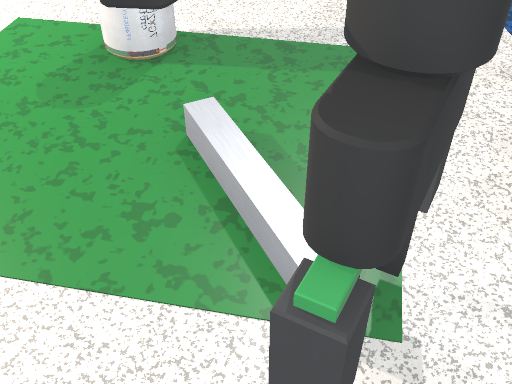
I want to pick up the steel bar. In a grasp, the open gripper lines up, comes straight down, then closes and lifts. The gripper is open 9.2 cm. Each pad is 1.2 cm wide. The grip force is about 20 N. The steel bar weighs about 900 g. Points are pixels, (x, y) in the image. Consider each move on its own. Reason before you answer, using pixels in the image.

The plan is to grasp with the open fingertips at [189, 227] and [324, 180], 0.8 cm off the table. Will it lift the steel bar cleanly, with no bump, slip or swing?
Way in: clear.
The fingers overlap it by 1.8 cm from their tips.
Width at the pads: 2.2 cm
Once gripped, the pads press on it head-on.
Weight: about 900 g
Center of mass: [259, 197], 0.1 cm horizontally from the middle of where it's gripped
The pads can hold that.
Answer: Yes

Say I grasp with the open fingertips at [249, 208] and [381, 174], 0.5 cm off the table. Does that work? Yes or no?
Way in: a finger hits the steel bar at [244, 191].
Answer: No

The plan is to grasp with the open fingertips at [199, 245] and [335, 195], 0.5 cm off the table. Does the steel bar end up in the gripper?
Way in: clear.
The fingers overlap it by 2.1 cm from their tips.
Width at the pads: 2.2 cm
Once gripped, the pads press on it head-on.
Weight: about 900 g
Center of mass: [259, 197], 1.2 cm horizontally from the middle of where it's gripped
The pads can hold that.
Answer: Yes

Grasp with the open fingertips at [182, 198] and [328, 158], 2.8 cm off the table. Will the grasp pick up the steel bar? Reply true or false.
Way in: clear.
Between the pads: nothing. They close 0.2 cm short of it.
Answer: false

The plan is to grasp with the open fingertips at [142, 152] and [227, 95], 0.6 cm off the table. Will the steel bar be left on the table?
Way in: clear.
The fingers overlap it by 1.9 cm from their tips.
They meet a corner or a slope.
That's too steep for friction to hold.
Answer: Yes

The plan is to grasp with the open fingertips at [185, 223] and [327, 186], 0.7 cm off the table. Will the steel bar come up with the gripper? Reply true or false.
Way in: clear.
The fingers overlap it by 1.9 cm from their tips.
Width at the pads: 2.3 cm
Once gripped, the pads press on it about 5° from head-on.
Weight: about 900 g
Center of mass: [259, 197], 0.1 cm horizontally from the middle of where it's gripped
The pads can hold that.
Answer: true
